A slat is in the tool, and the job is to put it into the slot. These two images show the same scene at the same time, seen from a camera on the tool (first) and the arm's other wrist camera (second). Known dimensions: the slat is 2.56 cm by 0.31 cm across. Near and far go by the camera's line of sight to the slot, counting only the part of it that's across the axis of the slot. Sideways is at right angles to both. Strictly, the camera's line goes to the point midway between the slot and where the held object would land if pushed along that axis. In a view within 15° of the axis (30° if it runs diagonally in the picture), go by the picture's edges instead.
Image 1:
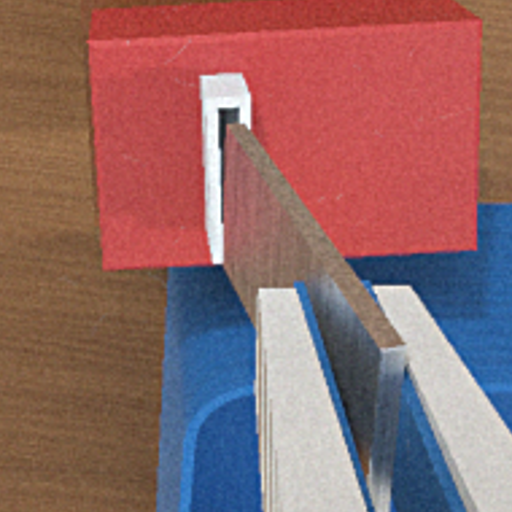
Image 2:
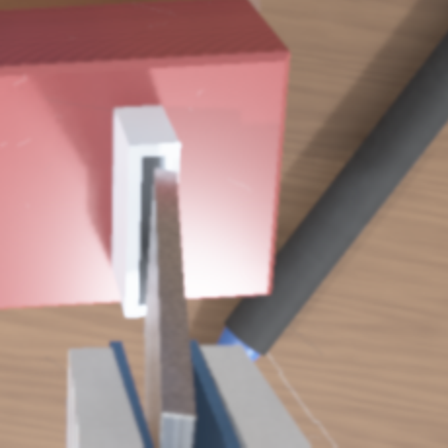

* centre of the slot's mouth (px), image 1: [231, 181]
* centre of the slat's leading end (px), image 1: [232, 193]
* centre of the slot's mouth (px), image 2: [151, 233]
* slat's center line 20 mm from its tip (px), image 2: [163, 330]
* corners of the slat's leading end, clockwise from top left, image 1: [225, 123], [244, 121], [238, 259], [221, 262]
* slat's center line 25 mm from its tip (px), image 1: [289, 287]
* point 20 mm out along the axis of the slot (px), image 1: [246, 240]
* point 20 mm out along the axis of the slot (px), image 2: [184, 322]
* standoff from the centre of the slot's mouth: 4 mm
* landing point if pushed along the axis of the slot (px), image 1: [229, 181]
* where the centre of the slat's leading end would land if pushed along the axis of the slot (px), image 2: [153, 232]
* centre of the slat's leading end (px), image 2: [160, 250]
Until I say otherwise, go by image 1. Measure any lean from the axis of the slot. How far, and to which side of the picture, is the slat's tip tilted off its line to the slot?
10° to the left
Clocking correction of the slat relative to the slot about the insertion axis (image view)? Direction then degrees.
CCW 2 deg
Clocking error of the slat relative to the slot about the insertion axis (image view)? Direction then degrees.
CW 2 deg
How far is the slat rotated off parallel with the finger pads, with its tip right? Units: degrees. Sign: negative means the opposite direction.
-12
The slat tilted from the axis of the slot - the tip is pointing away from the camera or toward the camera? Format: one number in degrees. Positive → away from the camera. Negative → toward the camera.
-8
